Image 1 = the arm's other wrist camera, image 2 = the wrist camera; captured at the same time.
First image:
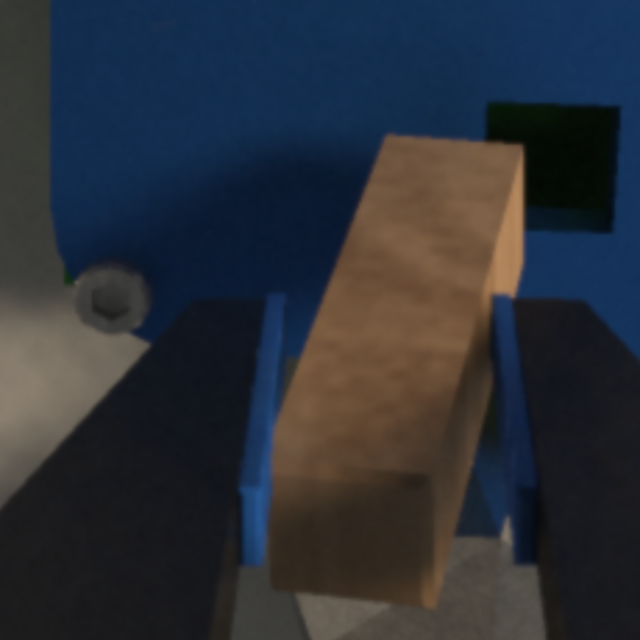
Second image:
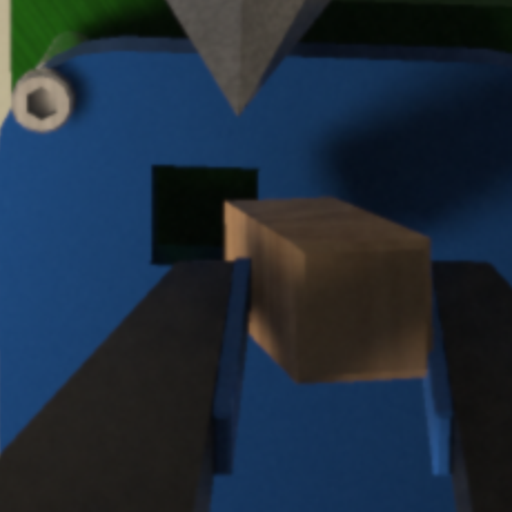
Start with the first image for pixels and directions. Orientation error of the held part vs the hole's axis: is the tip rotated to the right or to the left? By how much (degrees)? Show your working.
Tip at (456, 194)
30 mm back along its center line: (387, 416)
If it were straight, that would be at (469, 329)
The difference has a component of 97.4 px to the left
At about 14.32 px/mm, that's 97.4 / 14.32 = 6.8 mm
Its tail end leans asin(6.8 / 30) = 13° that way, so its tip points to the right
So: Right, 13°

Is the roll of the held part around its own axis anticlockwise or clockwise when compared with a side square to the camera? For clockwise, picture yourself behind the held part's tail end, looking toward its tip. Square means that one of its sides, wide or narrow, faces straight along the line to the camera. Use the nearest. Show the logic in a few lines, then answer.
Across its tip, its midline runs from (398, 190) to (515, 199)
Square to the camera, that would run from (400, 176) to (513, 212)
So it's rolled about 15° anticlockwise
So: Anticlockwise

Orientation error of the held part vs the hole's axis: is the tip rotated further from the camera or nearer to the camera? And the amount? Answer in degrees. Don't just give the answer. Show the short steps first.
Tip at (456, 194)
30 mm back along its center line: (387, 416)
If it were straight, that would be at (469, 329)
The difference has a component of 80.9 px further from the camera
At about 13.4 px/mm, that's 80.9 / 13.4 = 6.0 mm
Its tail end leans asin(6.0 / 30) = 12° that way, so its tip points nearer to the camera
So: Nearer, 12°

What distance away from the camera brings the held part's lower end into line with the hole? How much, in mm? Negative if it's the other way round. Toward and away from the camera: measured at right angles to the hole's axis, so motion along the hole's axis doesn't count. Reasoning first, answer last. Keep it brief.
The first image: tip at (456, 194), hole at (550, 168)
The second image: tip at (278, 252), hole at (204, 217)
Let g be the gap along the axis, d the offset away from the first image's camera, and s the offset to the right in the first image
s ≈ -8.1 mm
In the first image it looks 0.4 mm out along the axis: 0.3 g + 0.95 d + 0.07 s = 0.4
In the second image it looks 2.1 mm out along the axis: 0.34 g - 0.87 d + 0.35 s = 2.1
Solving: g = 9.5 mm, d = -2.0 mm
So: +2.0

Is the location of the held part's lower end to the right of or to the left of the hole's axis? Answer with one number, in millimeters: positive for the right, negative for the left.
-8.1

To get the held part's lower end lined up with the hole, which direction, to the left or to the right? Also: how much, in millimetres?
Right, 8.1 mm
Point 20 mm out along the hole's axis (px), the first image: (568, 244)
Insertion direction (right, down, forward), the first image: [0.00, -0.25, 0.97]
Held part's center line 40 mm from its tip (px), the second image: (357, 306)
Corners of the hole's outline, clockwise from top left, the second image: (151, 164), (258, 168), (256, 268), (150, 265)
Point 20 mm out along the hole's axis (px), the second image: (190, 284)
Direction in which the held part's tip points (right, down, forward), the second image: [-0.19, -0.01, 0.98]
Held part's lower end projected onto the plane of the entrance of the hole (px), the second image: (281, 222)
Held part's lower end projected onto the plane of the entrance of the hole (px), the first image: (453, 161)
